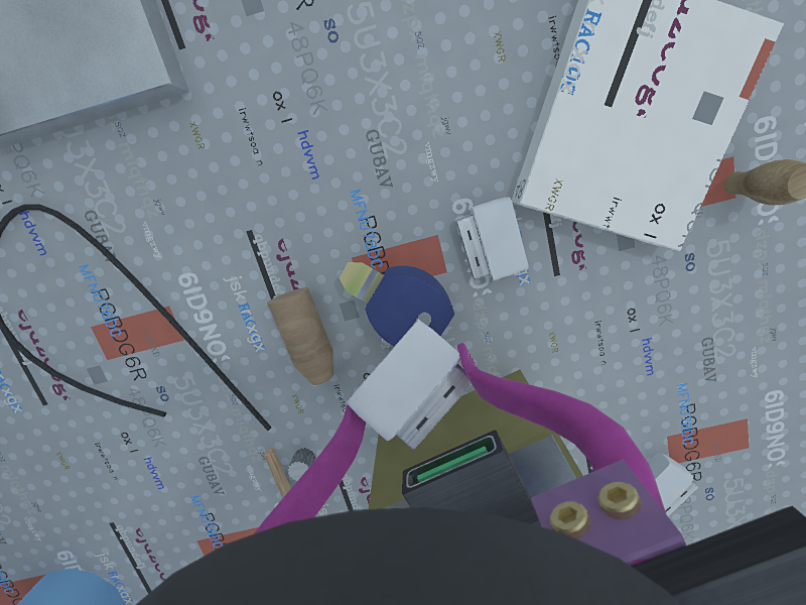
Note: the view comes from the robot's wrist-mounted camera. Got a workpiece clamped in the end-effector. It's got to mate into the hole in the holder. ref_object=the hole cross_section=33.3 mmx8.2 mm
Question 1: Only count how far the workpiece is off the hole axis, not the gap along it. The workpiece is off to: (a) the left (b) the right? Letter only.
b
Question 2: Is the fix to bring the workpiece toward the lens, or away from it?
Toward the lens, 5.9 mm.
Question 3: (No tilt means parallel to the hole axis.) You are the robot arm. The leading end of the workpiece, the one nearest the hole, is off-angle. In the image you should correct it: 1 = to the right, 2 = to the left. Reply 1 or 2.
2
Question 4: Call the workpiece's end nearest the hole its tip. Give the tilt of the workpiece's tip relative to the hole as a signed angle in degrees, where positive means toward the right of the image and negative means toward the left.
+19°
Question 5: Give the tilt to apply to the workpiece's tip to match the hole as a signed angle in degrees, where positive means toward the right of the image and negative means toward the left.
-19°
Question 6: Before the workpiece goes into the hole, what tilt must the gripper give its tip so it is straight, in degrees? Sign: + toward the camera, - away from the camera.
-16°
